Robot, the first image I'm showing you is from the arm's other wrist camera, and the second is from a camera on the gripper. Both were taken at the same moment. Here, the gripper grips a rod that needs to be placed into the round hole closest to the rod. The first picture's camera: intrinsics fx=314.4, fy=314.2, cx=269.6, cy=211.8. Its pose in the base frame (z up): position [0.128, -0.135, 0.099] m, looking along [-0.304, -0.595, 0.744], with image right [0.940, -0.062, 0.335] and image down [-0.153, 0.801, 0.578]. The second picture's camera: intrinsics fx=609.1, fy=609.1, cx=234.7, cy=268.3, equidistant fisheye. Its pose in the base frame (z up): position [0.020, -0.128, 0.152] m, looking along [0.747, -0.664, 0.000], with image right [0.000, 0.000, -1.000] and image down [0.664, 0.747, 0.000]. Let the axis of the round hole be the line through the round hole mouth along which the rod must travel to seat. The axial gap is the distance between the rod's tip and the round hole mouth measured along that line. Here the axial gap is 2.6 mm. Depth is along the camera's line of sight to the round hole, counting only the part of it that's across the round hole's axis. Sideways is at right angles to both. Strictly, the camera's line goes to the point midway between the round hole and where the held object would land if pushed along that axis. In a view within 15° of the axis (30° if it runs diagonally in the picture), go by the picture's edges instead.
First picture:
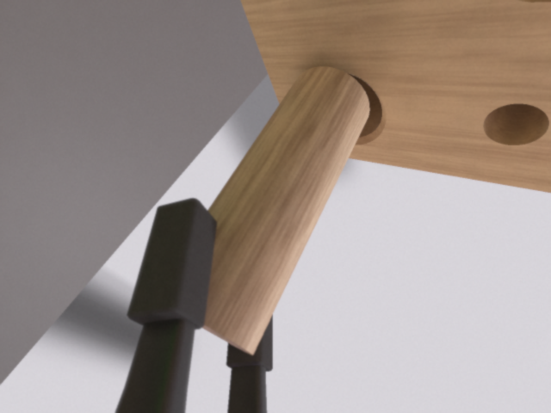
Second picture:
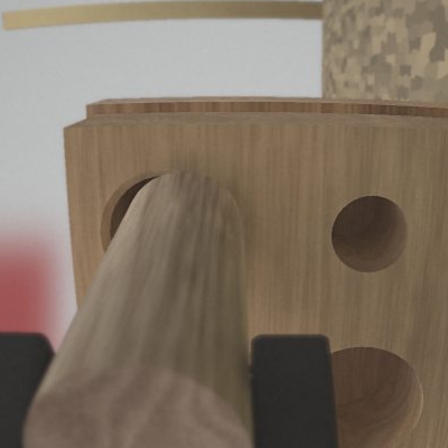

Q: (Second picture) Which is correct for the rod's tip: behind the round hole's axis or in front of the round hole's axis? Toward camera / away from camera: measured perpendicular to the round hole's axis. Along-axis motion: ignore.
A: In front
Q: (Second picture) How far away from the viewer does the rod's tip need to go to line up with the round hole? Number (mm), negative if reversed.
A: 4
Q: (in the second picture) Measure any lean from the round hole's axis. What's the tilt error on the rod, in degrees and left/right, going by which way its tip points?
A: 2° left
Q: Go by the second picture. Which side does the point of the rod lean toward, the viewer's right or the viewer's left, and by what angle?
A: The viewer's left, 2°
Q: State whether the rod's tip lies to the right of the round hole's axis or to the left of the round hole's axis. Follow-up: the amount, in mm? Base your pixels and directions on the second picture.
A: 4 mm right
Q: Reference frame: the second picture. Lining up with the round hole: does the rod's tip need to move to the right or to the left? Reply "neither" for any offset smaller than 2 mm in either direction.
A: Left
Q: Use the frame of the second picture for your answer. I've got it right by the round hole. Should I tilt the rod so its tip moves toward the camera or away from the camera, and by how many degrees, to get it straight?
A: Tip away from the camera, 4°
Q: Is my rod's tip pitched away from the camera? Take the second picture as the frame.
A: No.
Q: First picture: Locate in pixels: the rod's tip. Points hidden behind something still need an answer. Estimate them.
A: (329, 103)
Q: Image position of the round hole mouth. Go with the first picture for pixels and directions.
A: (340, 111)
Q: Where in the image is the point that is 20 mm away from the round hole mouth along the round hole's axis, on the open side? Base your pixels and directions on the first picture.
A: (314, 151)
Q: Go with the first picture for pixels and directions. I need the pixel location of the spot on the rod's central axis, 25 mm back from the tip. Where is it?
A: (298, 156)
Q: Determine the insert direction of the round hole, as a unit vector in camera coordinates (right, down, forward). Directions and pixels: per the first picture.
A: [0.51, -0.77, 0.37]
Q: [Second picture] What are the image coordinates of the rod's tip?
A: (184, 228)
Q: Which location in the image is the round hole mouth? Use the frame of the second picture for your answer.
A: (165, 234)
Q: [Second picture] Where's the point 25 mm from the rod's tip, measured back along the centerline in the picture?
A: (175, 271)
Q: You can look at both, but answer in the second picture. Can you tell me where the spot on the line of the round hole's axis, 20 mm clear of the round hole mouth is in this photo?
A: (154, 260)
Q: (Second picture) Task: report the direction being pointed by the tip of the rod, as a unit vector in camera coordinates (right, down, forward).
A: [0.00, -0.40, 0.92]
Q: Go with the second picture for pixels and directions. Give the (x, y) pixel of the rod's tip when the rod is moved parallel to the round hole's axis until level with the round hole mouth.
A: (185, 225)
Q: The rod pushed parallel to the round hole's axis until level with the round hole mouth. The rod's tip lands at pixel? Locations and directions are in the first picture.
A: (332, 99)
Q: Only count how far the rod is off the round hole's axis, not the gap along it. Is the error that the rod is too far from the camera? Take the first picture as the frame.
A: No
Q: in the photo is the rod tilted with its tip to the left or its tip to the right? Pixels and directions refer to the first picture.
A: left
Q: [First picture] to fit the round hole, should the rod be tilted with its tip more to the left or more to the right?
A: right
